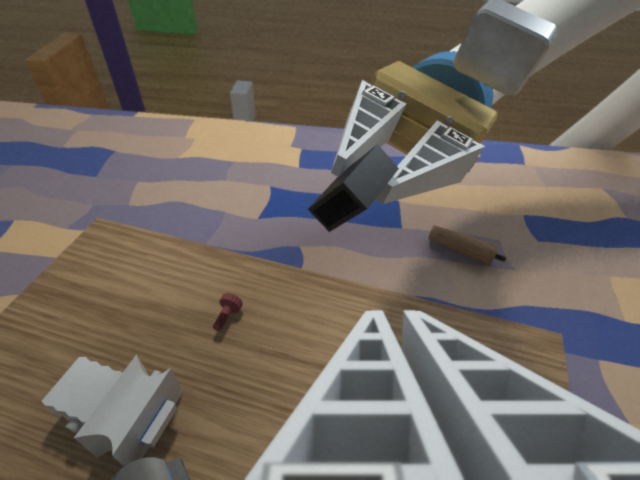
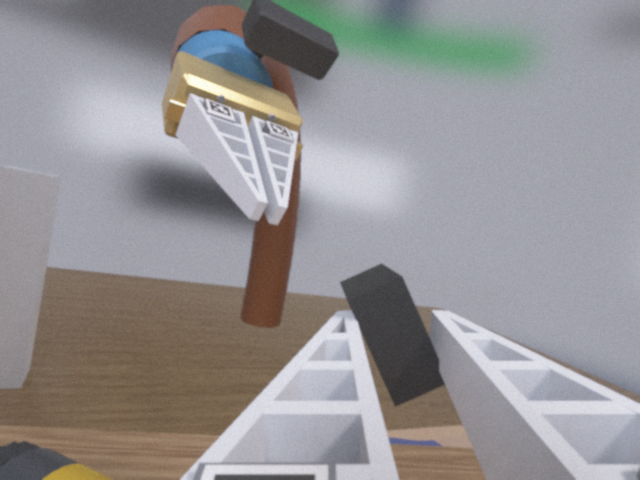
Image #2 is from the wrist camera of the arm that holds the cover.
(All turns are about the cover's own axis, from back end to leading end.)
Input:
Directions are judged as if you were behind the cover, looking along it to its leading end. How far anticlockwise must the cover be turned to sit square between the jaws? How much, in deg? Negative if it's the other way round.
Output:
-24
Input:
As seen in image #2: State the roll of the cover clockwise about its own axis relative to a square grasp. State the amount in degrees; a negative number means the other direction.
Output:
-24
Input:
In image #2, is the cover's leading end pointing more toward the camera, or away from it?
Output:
away
